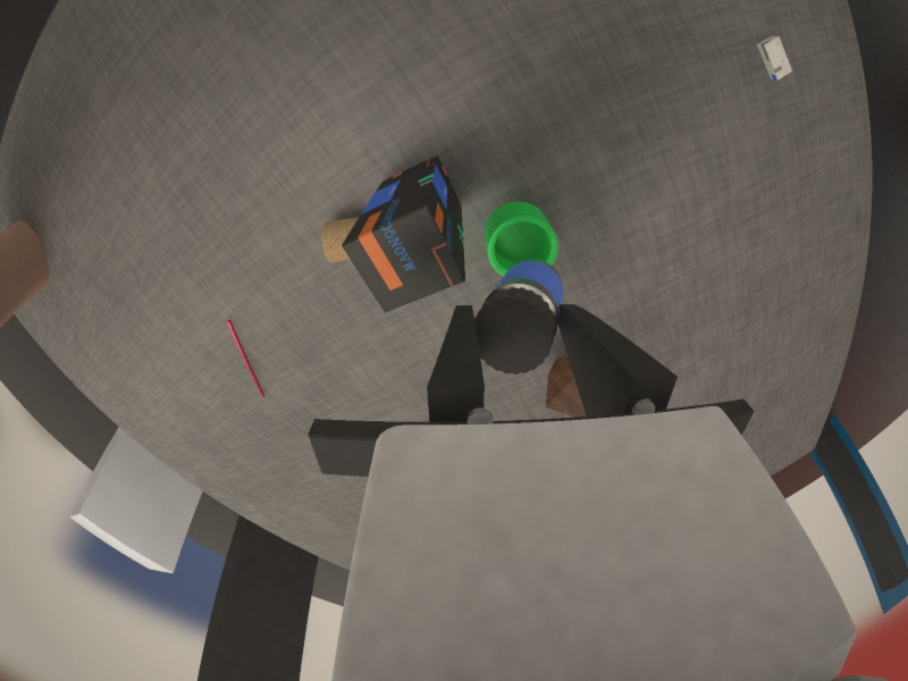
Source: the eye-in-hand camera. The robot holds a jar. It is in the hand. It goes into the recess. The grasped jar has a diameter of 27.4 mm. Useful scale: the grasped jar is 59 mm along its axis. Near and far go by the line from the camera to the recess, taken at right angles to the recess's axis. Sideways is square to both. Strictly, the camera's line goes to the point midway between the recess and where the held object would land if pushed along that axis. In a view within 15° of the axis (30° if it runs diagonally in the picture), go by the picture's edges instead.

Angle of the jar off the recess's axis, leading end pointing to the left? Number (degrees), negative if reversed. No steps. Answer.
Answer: -11
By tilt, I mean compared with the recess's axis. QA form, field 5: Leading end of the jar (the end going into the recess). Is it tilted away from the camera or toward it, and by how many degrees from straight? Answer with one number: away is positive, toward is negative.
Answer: 20°
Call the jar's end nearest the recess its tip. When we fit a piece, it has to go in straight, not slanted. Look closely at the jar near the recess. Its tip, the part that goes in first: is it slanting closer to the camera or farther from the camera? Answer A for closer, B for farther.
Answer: B
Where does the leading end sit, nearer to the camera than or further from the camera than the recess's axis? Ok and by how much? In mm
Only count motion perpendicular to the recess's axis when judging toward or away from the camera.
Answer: further, 5.8 mm
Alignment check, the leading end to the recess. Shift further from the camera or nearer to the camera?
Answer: nearer
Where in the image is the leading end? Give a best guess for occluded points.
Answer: [533, 287]
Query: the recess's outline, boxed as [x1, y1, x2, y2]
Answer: [494, 222, 551, 275]
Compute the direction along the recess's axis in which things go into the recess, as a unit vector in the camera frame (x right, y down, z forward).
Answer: [-0.01, -0.59, 0.81]
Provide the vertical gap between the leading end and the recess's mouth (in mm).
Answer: 27.4 mm
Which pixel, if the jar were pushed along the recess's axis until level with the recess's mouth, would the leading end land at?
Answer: [524, 260]
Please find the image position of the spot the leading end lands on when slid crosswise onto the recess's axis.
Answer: [533, 276]
